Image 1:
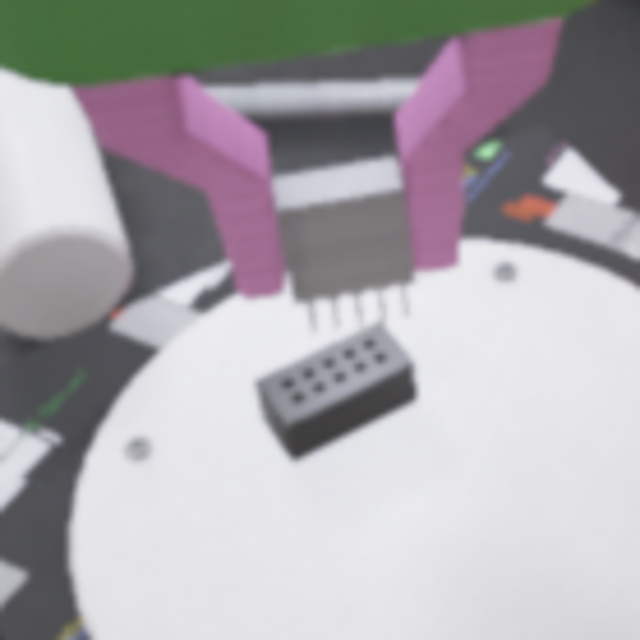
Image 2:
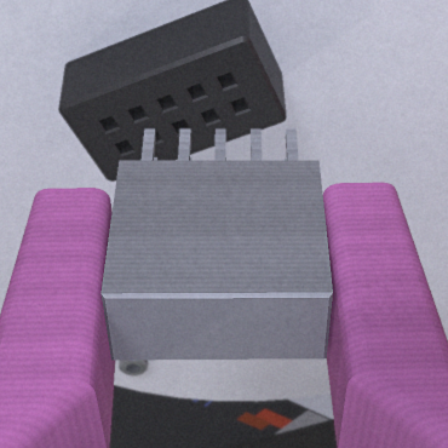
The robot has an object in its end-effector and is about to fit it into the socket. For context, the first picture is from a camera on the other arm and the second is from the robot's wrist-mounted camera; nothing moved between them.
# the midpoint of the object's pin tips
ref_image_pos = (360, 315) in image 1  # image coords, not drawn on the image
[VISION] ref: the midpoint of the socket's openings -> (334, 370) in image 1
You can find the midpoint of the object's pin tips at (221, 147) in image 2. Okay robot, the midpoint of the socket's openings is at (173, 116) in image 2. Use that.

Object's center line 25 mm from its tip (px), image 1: (337, 184)
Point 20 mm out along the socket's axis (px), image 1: (319, 273)
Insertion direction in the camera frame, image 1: [0.04, 0.84, 0.54]
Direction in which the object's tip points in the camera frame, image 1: [0.08, 0.87, 0.49]
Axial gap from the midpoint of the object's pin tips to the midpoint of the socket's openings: 8.2 mm
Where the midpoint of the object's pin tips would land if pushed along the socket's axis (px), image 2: (219, 98)
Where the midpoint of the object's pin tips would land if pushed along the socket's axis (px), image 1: (365, 354)
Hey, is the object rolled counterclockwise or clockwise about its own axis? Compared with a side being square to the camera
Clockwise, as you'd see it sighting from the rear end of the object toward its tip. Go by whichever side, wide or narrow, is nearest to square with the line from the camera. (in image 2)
Counterclockwise
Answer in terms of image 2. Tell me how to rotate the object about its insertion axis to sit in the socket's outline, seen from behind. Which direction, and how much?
Counterclockwise, 22.8 degrees
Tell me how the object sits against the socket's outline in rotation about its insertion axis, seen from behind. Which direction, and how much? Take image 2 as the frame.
Clockwise, 22.8 degrees
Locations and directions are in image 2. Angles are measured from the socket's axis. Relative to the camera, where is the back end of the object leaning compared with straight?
Toward the camera
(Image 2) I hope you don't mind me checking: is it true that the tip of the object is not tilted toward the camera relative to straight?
Yes
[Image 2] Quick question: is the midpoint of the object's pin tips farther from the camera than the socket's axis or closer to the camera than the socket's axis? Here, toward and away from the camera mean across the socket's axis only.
Closer
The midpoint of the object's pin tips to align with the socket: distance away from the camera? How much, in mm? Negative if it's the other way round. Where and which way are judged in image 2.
2.4
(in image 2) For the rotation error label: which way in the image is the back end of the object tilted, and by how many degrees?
Left, 1.7°
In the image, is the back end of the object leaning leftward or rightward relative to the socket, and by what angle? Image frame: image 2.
Leftward, 1.7°
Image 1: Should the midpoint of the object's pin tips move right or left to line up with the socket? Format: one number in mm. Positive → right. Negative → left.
-5.0
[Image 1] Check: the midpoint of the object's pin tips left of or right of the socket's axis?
Right
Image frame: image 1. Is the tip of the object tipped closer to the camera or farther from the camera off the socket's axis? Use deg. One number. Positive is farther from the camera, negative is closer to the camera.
-3.4
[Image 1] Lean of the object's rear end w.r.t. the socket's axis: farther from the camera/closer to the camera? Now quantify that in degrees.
Farther, 3.4 degrees
